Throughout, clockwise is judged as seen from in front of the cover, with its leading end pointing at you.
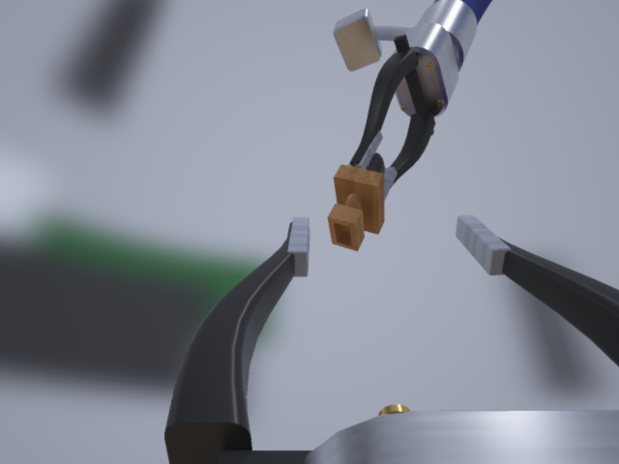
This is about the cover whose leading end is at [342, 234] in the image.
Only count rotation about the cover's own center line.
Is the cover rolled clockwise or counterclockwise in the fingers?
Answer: clockwise
